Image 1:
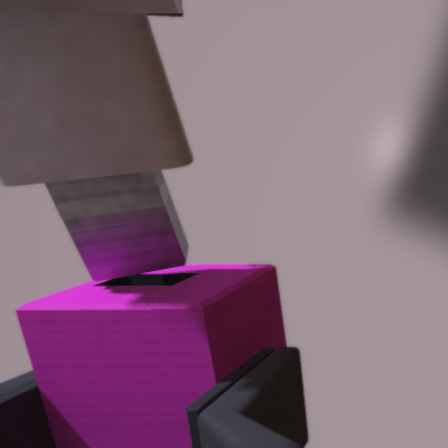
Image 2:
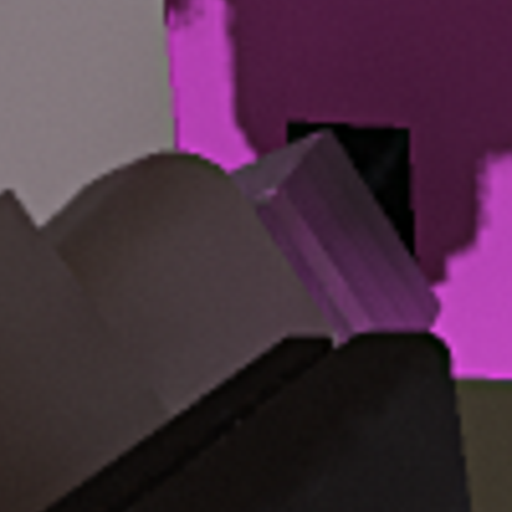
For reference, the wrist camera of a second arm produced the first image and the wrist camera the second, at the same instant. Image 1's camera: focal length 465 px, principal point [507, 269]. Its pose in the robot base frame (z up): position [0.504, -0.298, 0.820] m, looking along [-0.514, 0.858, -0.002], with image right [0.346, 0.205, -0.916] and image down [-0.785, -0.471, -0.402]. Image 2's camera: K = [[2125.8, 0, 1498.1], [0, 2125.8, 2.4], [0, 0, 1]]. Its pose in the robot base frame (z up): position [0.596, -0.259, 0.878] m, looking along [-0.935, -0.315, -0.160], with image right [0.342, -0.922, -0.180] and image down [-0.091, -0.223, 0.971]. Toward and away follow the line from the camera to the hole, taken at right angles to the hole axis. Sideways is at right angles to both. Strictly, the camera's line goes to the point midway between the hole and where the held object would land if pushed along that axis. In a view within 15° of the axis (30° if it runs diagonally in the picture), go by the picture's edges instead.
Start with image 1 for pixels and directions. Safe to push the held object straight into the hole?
No. Tilt the held object's back end 8 degrees right and 11 degrees to the far side, pivoting on its leading end. Twist it 26 degrees clockwise, as seen from its back end. Then push it straight in.
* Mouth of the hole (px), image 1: [148, 279]
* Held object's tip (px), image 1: [145, 264]
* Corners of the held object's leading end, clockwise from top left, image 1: [105, 263], [187, 249], [185, 265], [96, 281]
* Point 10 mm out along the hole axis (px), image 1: [137, 228]
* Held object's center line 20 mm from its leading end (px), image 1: [101, 162]
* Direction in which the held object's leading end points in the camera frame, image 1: [-0.01, 0.87, 0.49]
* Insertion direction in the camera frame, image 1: [0.00, 0.96, 0.27]
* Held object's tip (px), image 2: [331, 241]
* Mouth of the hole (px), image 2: [353, 225]
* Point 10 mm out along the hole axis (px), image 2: [276, 280]
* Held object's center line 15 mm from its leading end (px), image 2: [269, 329]
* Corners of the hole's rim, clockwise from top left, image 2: [285, 120], [408, 127], [420, 328], [299, 322]
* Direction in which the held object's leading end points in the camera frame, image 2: [-0.26, -0.25, 0.93]
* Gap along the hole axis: 3.0 mm
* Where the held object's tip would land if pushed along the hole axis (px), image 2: [353, 226]
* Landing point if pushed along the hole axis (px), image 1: [148, 279]
